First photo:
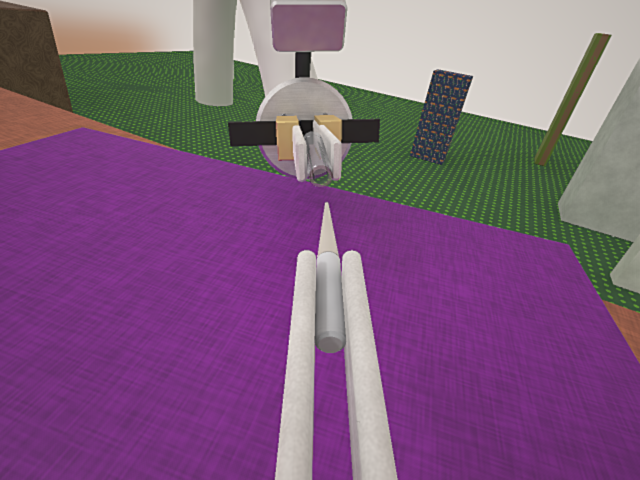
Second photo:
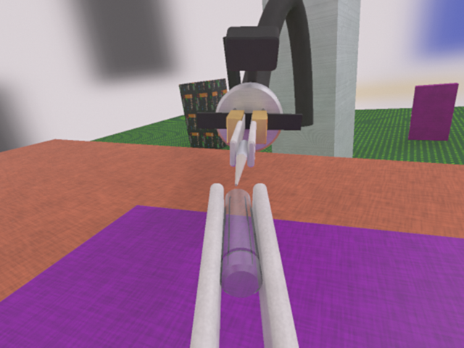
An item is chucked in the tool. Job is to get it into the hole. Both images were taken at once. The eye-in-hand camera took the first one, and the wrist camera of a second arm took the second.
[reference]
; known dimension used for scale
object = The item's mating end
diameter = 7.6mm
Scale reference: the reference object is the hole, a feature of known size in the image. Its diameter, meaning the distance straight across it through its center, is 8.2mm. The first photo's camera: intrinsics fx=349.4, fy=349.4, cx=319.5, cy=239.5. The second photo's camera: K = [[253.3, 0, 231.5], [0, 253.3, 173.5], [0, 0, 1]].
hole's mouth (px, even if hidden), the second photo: (237, 200)
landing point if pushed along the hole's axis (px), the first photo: (321, 180)
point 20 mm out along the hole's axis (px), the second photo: (236, 183)
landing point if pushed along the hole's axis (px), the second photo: (236, 204)
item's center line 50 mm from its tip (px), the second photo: (241, 155)
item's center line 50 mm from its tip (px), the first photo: (328, 271)
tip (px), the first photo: (326, 203)
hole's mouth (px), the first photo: (320, 176)
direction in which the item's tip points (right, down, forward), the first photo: [0.00, -0.53, 0.85]

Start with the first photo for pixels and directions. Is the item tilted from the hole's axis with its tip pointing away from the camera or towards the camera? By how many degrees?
away, 3.9°

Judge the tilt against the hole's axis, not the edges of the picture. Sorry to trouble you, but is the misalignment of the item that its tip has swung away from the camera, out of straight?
Yes

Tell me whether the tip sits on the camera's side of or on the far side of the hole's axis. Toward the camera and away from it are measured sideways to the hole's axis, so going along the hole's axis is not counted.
far side
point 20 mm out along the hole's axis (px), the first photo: (325, 194)
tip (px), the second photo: (236, 185)

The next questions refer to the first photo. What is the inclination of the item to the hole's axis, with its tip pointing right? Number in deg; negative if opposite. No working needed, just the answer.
+5.0
